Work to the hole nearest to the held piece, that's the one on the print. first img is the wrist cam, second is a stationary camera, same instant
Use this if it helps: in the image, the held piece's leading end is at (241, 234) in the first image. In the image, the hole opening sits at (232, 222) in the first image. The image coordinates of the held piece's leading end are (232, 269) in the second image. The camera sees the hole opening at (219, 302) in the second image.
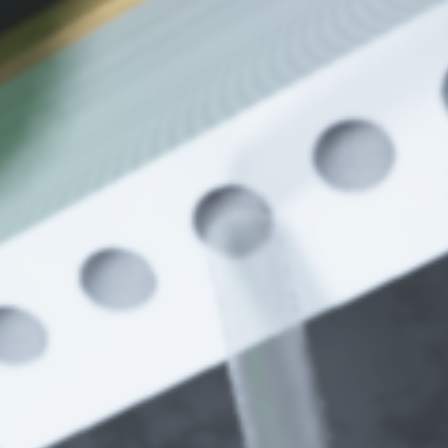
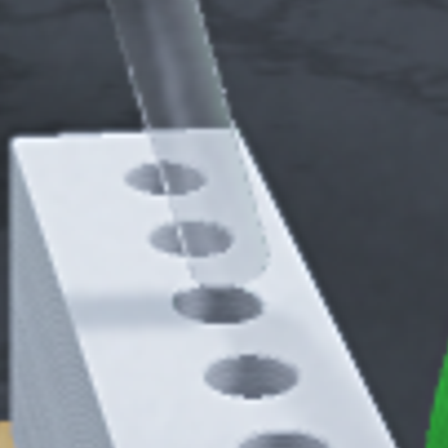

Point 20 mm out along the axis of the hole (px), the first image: (229, 324)
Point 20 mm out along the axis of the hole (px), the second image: (225, 142)
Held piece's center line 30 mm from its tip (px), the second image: (164, 40)
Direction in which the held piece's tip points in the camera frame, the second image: [0.21, 0.85, 0.47]
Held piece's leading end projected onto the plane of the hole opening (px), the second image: (230, 309)
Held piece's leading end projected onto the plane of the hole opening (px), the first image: (241, 209)
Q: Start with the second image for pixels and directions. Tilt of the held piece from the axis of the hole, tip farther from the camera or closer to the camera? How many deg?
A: Farther, 5.7 degrees
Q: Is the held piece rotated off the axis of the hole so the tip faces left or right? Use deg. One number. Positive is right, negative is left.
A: +16.0
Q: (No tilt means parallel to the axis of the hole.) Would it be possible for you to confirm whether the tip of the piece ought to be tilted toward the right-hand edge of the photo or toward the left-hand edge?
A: It ought to be tilted toward the left-hand edge.
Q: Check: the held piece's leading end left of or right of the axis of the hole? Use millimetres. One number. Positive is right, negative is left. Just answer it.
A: +1.3
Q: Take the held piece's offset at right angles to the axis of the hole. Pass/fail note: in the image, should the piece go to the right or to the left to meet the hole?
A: To the left
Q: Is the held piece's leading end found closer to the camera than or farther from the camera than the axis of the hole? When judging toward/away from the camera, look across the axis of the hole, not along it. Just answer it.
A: Closer
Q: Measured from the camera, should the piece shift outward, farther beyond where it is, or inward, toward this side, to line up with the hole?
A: Outward
